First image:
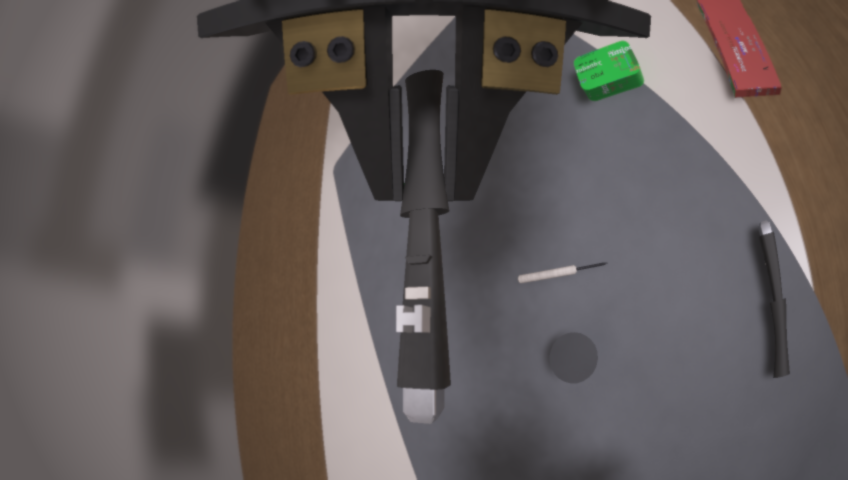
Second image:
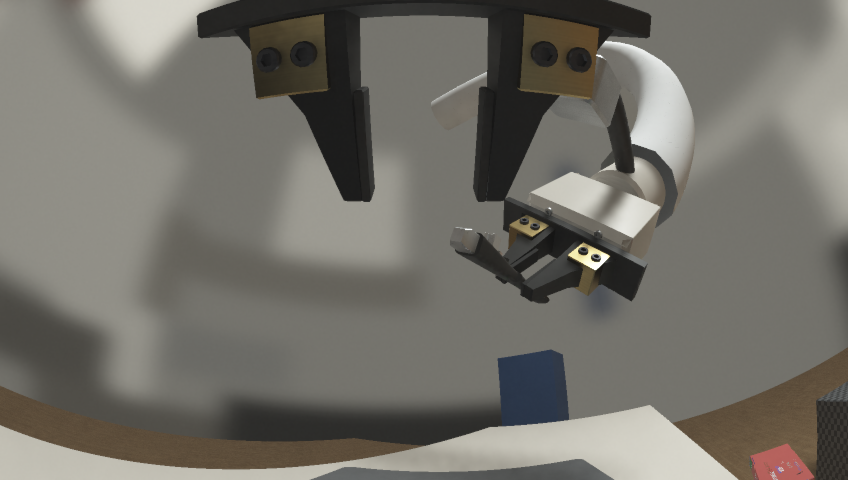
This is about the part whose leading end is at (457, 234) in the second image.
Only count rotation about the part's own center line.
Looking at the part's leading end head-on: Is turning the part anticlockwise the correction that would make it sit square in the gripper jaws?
no
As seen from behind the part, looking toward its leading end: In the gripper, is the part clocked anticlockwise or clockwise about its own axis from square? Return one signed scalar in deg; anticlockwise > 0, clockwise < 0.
-19
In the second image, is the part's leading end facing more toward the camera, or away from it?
toward
